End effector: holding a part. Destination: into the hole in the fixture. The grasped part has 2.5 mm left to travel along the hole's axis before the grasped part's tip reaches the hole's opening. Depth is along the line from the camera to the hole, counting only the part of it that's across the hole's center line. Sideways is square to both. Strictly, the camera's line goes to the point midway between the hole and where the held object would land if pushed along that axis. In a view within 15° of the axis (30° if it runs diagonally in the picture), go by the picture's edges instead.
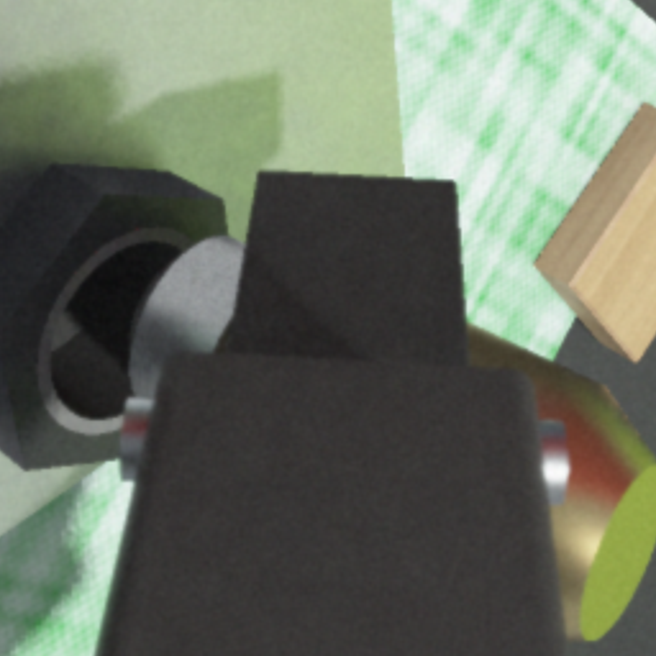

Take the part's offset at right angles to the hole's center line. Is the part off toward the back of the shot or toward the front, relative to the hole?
Toward the back
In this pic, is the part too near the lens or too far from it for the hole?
Too far
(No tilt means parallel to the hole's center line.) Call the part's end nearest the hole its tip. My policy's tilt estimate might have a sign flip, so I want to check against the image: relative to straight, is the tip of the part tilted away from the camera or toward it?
The tip is tilted toward the camera.
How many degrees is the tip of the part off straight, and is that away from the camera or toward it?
8°, toward the camera
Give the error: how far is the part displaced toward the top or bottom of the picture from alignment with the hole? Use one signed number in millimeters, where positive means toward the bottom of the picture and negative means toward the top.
-3.7 mm
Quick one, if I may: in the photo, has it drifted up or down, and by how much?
Up, 3.7 mm
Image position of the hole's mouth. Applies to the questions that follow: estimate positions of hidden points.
(128, 330)
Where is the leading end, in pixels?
(174, 313)
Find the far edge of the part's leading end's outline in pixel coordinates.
(202, 332)
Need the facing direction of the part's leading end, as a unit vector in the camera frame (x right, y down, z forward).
[-0.80, -0.25, 0.54]
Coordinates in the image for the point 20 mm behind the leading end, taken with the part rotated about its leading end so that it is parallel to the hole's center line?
(317, 401)
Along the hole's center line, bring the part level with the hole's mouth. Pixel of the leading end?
(158, 303)
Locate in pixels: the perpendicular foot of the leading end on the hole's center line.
(144, 340)
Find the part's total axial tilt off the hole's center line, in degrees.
9
